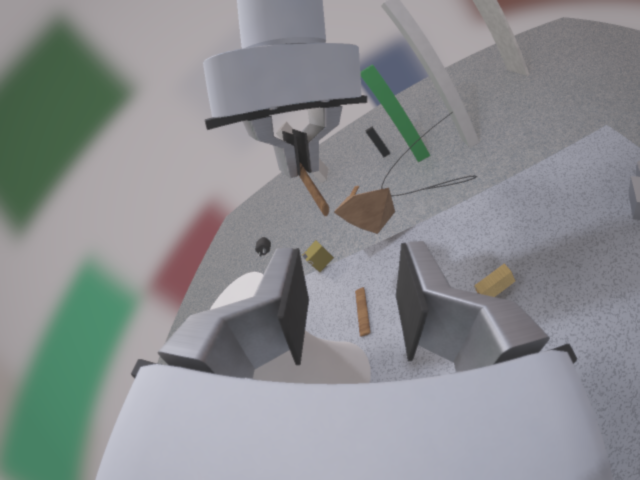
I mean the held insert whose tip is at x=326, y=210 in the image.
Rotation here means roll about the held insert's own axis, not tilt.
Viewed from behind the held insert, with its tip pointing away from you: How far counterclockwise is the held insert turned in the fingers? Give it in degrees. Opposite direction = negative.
-11
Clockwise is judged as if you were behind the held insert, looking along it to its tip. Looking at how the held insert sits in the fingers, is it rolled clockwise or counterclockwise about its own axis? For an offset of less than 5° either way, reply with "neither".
clockwise
